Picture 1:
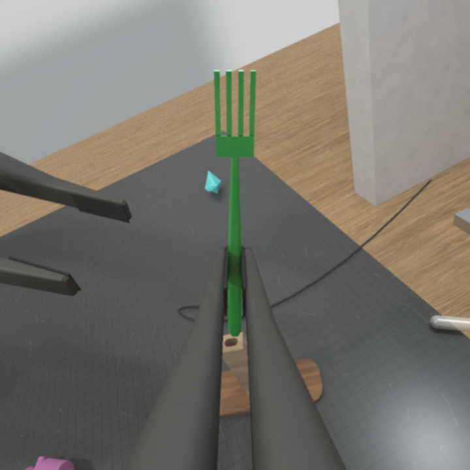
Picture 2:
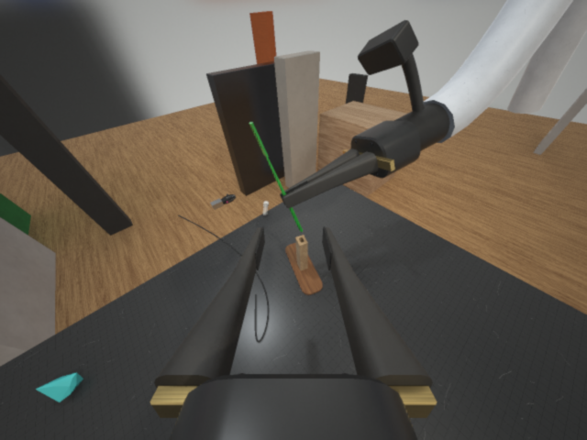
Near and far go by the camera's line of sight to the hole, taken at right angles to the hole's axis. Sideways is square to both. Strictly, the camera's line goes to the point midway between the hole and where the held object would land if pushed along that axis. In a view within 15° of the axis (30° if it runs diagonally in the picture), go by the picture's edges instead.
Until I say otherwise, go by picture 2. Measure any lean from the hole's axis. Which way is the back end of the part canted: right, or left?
It's canted left.

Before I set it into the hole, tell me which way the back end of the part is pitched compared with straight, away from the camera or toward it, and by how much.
Away from the camera by 12°

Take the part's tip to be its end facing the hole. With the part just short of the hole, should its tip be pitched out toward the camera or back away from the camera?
Back away from the camera

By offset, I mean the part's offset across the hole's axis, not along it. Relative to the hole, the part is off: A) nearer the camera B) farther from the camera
B

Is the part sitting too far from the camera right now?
Yes
